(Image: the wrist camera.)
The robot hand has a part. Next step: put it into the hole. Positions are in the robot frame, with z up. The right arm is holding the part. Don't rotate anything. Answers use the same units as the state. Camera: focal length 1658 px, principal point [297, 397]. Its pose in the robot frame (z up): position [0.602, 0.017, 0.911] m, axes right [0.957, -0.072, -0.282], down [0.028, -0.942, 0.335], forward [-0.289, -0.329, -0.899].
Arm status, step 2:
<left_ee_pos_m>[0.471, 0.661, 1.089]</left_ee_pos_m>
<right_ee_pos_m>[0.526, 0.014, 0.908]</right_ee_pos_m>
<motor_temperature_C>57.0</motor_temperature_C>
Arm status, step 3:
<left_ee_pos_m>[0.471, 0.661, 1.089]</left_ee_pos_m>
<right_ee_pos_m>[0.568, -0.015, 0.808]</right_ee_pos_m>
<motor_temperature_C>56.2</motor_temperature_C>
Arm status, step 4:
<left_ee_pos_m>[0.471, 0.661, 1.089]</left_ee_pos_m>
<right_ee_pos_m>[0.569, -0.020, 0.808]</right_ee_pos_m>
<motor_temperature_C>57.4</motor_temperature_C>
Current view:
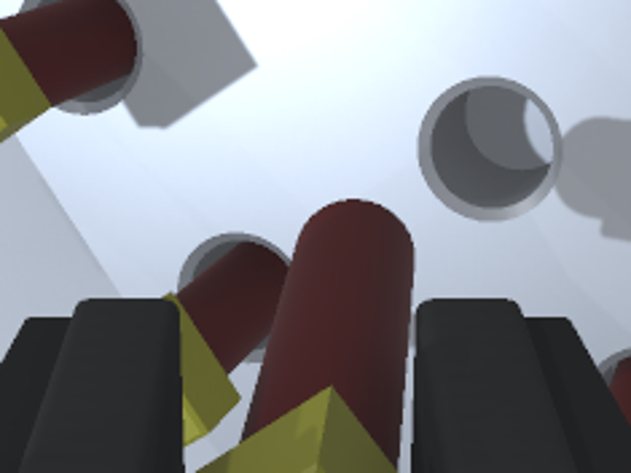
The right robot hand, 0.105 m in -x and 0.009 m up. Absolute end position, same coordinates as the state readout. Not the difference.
[0.464, -0.020, 0.817]
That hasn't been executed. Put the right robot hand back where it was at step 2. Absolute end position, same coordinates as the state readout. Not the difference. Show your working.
Now at [0.569, -0.020, 0.808]
Move by [-0.043, 0.034, 0.100]
x: 0.569 - 0.043 = 0.526
y: -0.020 + 0.034 = 0.014
z: 0.808 + 0.100 = 0.908
=> [0.526, 0.014, 0.908]
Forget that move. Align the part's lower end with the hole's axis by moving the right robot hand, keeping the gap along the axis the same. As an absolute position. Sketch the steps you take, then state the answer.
Now at [0.569, -0.020, 0.808]
Move by [0.004, 0.001, 0.000]
x: 0.569 + 0.004 = 0.573
y: -0.020 + 0.001 = -0.019
z: 0.808 + 0.000 = 0.808
=> [0.573, -0.019, 0.808]
